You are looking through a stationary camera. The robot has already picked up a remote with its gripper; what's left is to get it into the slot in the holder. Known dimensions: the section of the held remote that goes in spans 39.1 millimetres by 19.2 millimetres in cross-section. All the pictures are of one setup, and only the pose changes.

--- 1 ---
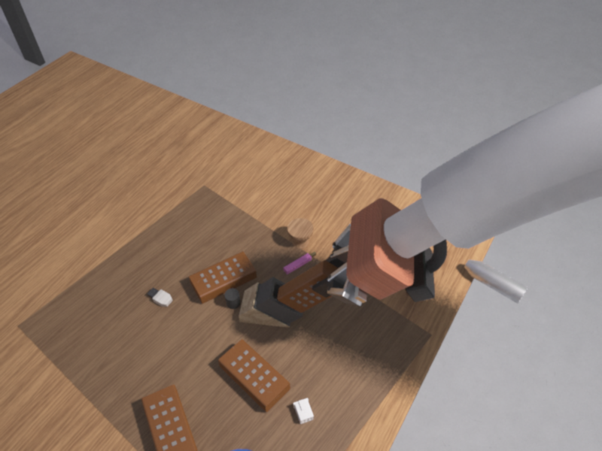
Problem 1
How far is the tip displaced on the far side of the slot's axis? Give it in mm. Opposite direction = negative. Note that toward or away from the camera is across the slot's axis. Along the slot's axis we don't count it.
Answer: -6.4

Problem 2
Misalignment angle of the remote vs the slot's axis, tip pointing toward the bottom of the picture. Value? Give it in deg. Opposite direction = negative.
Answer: 0

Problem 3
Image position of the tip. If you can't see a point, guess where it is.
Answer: [290, 300]

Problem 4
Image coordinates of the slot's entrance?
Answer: [287, 296]

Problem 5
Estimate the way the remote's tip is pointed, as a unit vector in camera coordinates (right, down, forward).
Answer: [-0.64, 0.45, 0.63]

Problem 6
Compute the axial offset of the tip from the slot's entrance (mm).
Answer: 7.8 mm

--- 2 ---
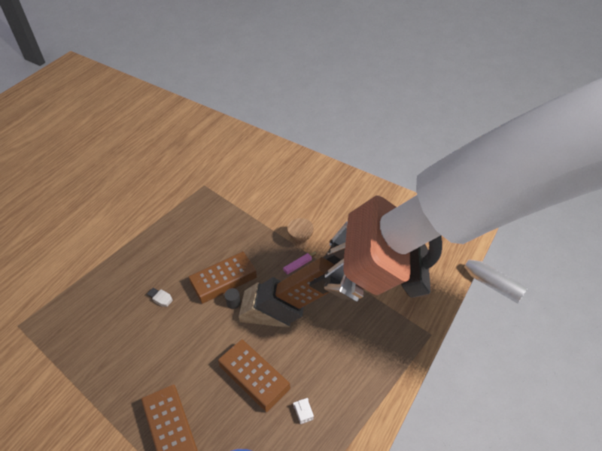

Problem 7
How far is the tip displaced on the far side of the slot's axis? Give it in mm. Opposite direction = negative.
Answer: 0.0

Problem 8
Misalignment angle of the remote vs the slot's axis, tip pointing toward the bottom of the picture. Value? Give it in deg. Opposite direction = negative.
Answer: 0

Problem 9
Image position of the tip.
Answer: [289, 296]

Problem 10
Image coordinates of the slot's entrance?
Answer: [287, 296]

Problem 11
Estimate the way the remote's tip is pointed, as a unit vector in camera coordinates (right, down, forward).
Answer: [-0.63, 0.44, 0.64]

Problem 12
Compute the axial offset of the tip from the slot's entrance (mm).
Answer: 2.2 mm

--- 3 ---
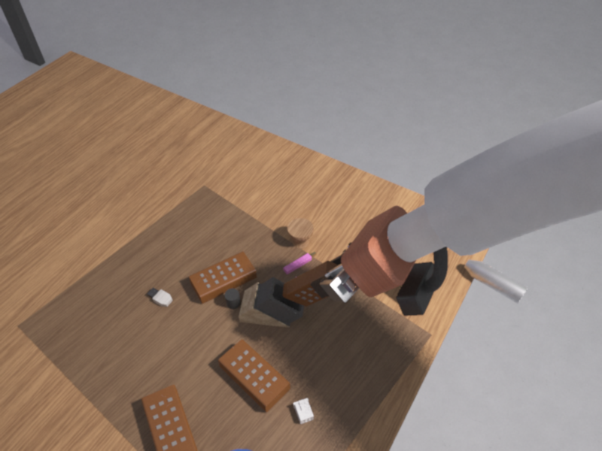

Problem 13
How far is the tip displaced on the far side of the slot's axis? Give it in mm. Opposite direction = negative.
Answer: 7.9

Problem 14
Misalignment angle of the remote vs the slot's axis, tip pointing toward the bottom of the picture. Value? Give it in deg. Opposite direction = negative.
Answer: -2

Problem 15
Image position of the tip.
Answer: [295, 295]

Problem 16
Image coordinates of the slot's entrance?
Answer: [287, 296]

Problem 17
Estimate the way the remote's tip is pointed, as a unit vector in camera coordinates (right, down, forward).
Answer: [-0.62, 0.39, 0.68]

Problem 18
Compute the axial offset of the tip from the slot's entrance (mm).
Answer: 5.4 mm

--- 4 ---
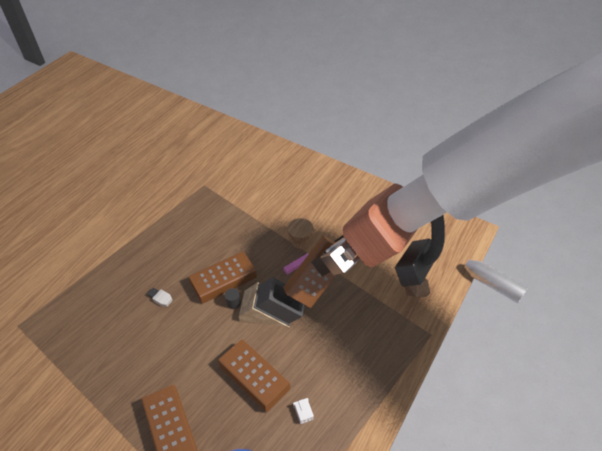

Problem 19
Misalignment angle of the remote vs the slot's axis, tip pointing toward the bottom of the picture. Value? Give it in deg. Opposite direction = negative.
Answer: 22

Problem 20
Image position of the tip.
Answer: [297, 297]

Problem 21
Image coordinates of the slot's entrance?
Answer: [287, 296]

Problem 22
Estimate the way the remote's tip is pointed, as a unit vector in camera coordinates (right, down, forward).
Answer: [-0.59, 0.79, 0.16]

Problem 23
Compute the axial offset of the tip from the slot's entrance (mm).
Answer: 14.4 mm
